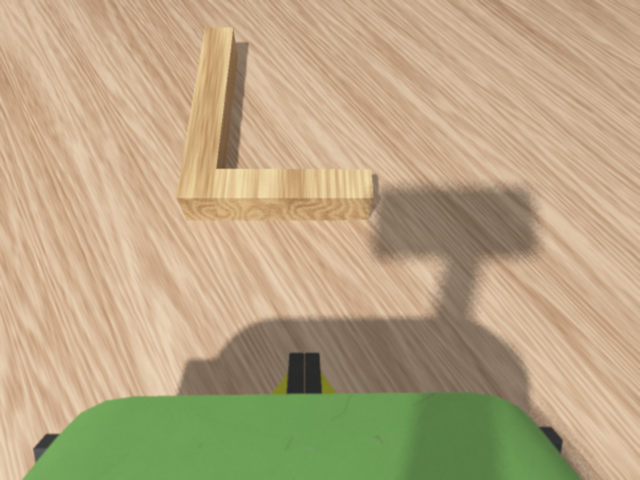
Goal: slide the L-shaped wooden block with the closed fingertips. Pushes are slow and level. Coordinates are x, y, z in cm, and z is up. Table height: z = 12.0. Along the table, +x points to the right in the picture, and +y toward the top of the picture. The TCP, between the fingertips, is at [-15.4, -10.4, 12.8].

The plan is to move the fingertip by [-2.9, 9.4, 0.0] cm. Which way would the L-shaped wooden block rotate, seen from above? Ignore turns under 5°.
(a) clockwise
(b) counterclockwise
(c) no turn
c

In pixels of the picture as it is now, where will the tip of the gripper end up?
[248, 162]

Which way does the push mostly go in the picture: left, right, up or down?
up

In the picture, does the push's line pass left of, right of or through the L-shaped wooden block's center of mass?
Through it

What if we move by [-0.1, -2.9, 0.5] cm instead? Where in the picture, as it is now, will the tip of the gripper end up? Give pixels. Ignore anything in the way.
[299, 445]
